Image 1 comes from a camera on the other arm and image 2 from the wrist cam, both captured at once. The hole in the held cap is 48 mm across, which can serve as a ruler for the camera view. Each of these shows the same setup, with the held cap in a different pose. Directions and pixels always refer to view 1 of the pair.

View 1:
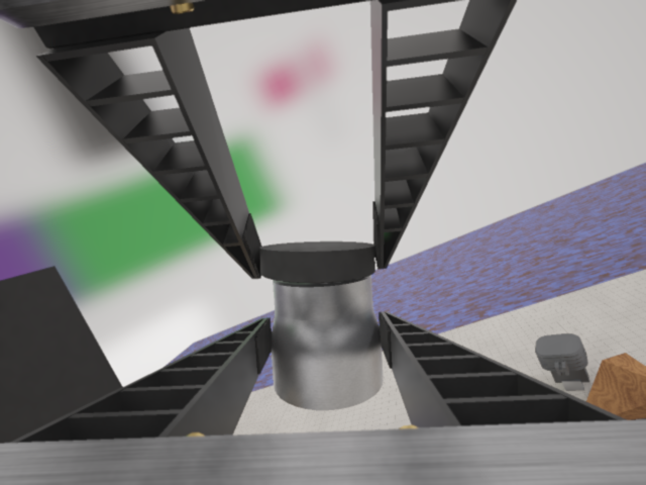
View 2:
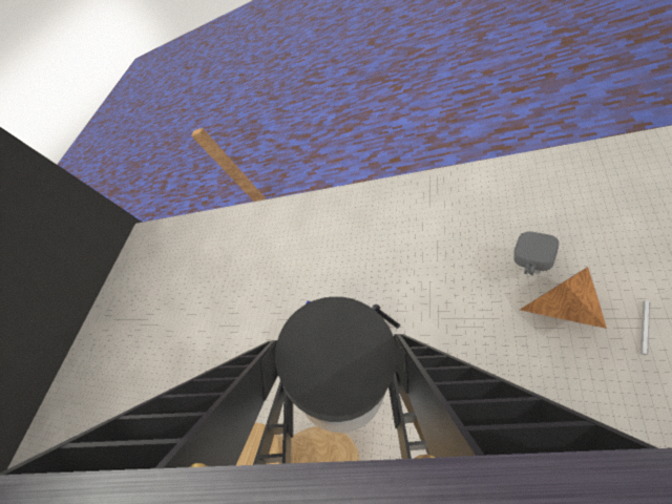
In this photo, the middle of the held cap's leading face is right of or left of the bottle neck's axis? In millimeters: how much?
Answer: Left, 2 mm

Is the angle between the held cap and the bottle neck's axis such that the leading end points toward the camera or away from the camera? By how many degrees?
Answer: 0°

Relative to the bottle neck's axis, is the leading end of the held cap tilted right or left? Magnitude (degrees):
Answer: Left, 2°

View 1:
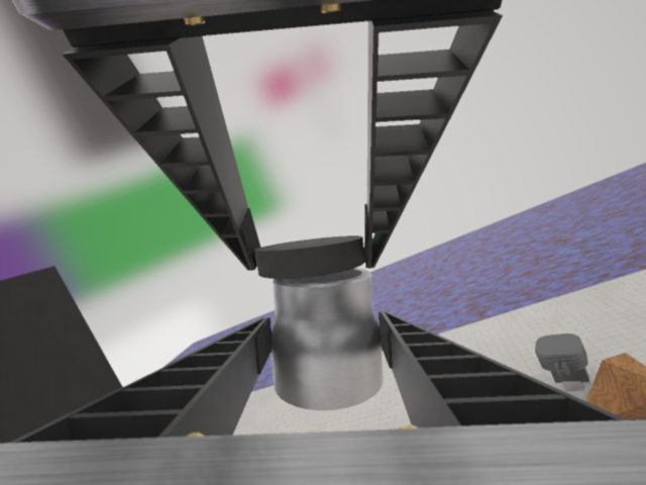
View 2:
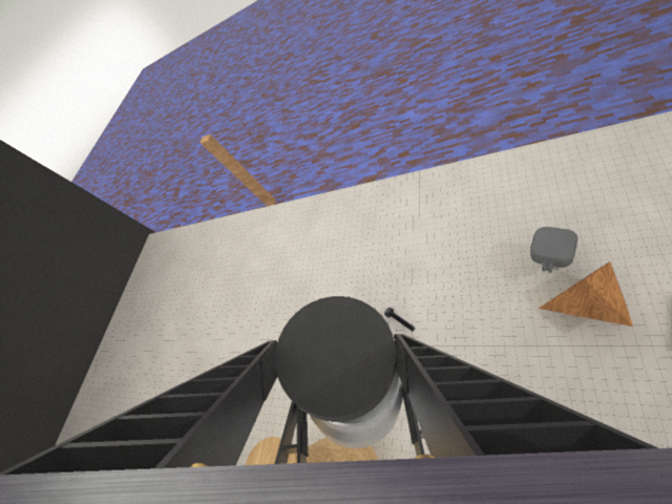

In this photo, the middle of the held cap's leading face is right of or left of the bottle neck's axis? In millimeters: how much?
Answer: Left, 4 mm

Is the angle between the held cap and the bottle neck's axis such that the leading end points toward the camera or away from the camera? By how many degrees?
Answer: 0°

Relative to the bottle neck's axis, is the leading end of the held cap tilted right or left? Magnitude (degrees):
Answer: Right, 3°

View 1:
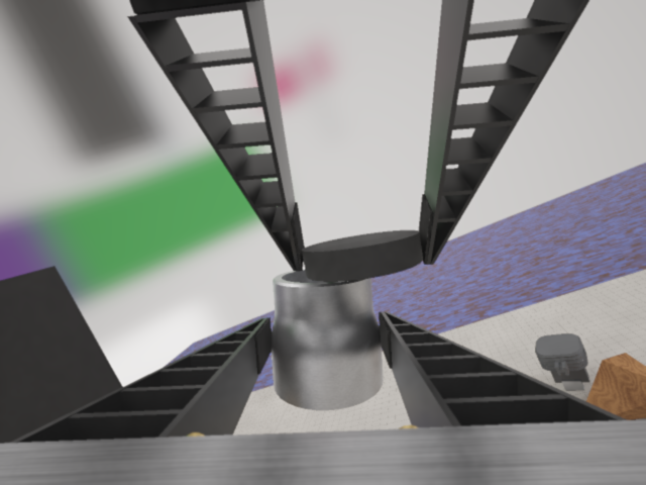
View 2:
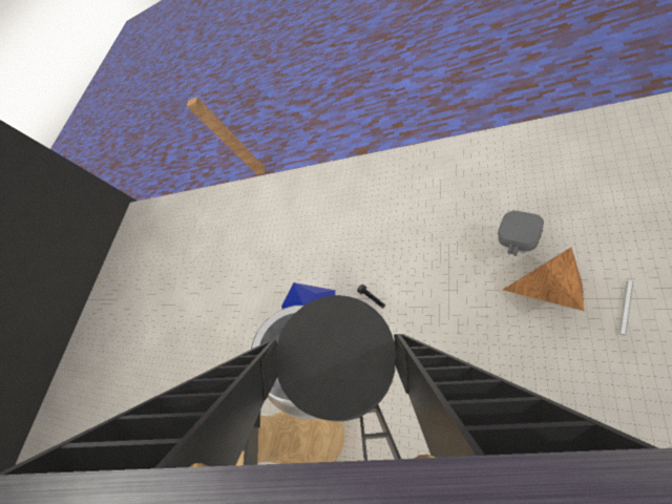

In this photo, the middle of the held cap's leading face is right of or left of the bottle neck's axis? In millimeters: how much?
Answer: Right, 19 mm

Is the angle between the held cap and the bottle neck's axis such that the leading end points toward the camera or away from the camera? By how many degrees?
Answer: Away, 1°

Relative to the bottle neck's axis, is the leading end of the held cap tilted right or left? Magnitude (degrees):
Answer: Right, 6°

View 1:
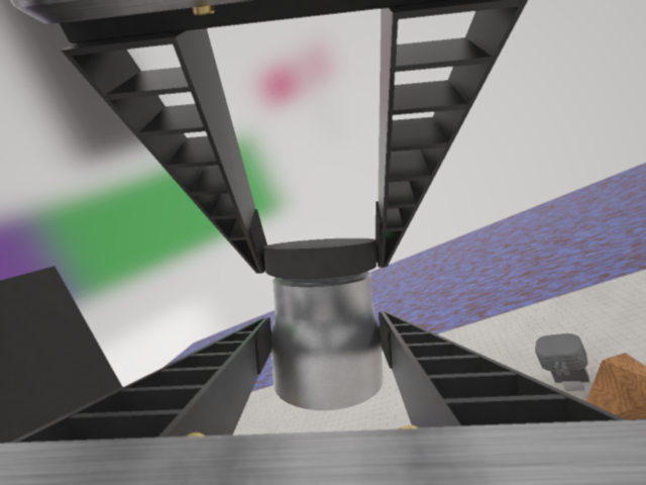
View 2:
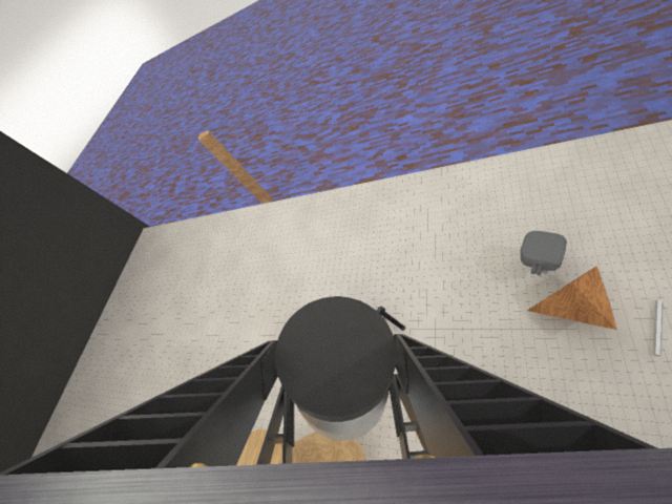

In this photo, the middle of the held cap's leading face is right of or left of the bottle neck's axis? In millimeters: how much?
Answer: 0 mm

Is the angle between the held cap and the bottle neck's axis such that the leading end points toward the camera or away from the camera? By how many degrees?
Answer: 0°

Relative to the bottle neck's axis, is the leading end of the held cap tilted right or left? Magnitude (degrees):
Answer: 0°

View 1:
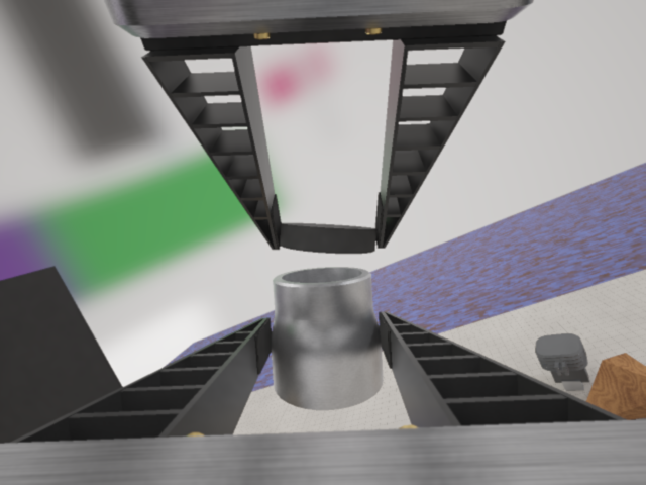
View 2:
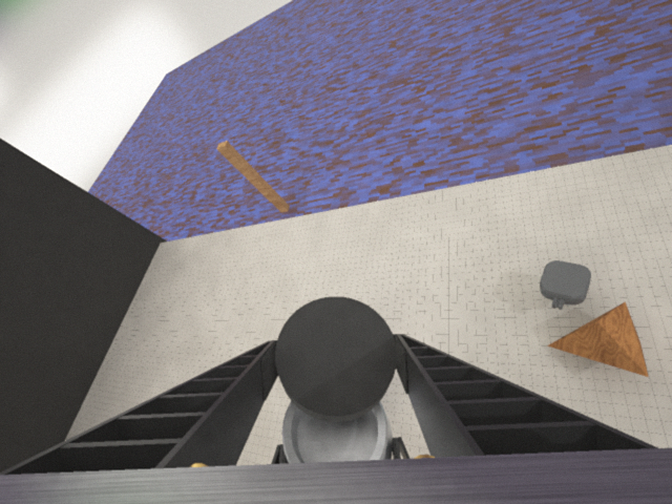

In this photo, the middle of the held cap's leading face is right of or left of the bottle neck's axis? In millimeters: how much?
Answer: Right, 4 mm

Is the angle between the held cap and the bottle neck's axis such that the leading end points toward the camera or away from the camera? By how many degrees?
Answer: Away, 1°

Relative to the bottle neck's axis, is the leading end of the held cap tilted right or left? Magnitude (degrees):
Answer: Left, 7°
